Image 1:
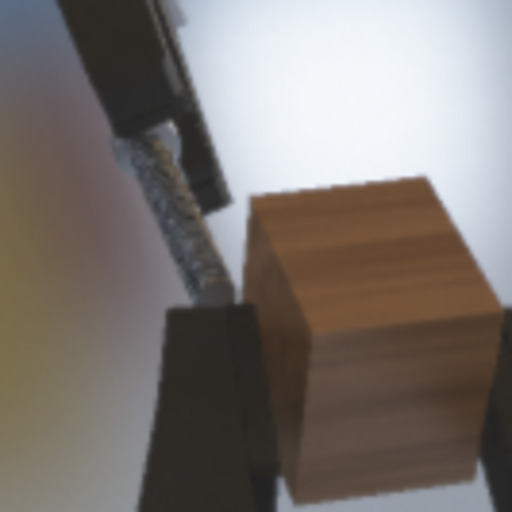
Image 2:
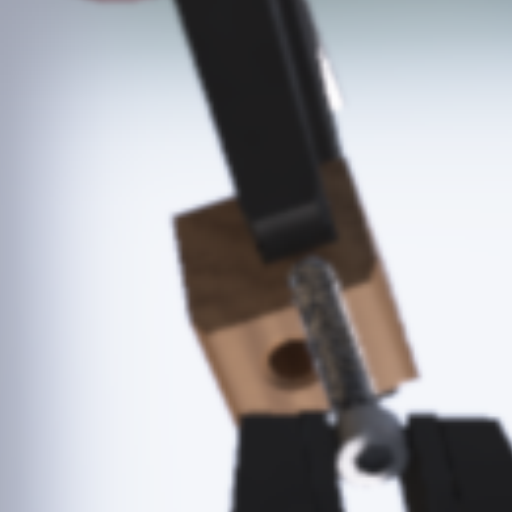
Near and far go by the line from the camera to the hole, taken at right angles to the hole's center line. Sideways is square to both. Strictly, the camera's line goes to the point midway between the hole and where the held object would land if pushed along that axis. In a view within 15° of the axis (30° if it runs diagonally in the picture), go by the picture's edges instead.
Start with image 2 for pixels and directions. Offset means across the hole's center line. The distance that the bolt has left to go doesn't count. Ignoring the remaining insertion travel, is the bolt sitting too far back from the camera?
No.
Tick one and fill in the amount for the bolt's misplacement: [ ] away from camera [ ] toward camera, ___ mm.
Toward camera, 10 mm
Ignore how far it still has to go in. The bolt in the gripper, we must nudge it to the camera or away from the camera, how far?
Away from the camera, 10 mm.
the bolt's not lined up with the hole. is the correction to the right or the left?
to the left
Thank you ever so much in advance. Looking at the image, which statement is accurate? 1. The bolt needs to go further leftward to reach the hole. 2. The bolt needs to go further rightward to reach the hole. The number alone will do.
1
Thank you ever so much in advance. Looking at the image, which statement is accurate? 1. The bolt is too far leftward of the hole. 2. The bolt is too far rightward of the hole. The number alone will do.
2
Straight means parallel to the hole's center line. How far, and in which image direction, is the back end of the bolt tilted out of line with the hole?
3° to the right
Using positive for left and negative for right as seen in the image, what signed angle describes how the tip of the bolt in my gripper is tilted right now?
3°
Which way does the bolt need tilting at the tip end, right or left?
Right
